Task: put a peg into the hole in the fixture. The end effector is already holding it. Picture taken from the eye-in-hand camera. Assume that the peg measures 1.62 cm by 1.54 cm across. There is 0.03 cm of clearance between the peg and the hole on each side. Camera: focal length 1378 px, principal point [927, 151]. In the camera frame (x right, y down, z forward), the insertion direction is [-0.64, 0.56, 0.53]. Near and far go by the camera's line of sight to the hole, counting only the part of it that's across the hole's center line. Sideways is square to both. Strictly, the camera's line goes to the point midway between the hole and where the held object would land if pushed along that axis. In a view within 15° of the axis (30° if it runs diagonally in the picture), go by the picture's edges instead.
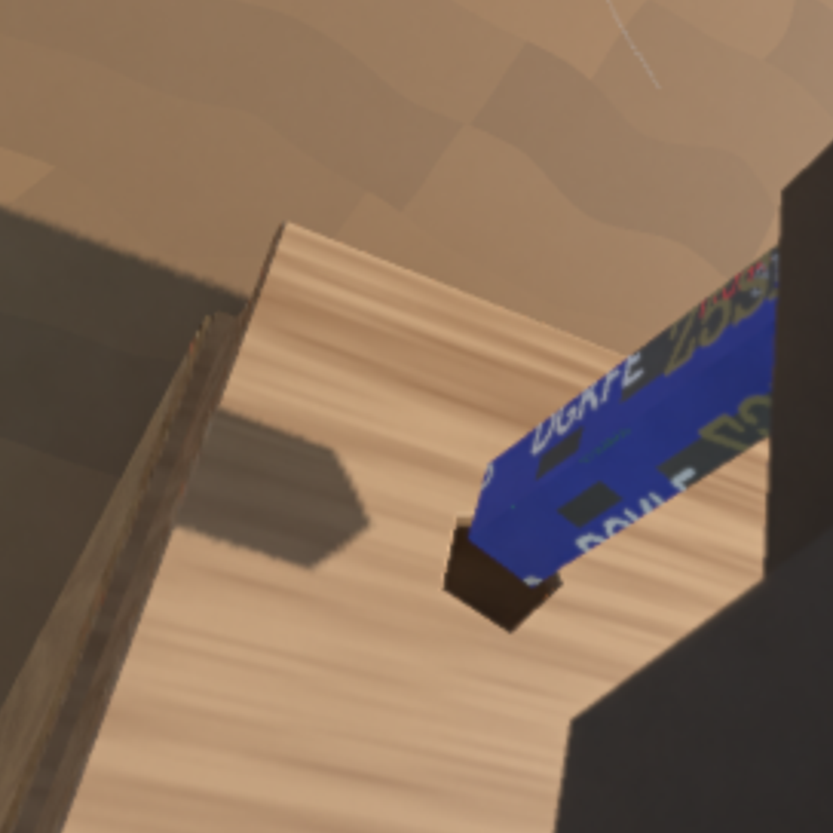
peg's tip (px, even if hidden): [522, 522]
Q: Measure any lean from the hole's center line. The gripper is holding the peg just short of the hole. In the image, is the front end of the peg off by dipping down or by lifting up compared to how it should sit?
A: up
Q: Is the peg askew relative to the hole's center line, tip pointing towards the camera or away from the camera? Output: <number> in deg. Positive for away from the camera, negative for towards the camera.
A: 2
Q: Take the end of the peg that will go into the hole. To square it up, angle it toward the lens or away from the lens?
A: Toward the lens
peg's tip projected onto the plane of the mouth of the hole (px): [472, 566]
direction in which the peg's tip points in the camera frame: [-0.67, 0.50, 0.56]
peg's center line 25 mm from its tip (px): [631, 447]
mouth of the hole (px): [501, 565]
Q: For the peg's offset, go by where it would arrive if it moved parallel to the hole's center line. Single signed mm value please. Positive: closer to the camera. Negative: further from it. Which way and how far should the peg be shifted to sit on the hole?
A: -3.3
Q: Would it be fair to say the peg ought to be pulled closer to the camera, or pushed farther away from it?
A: pushed
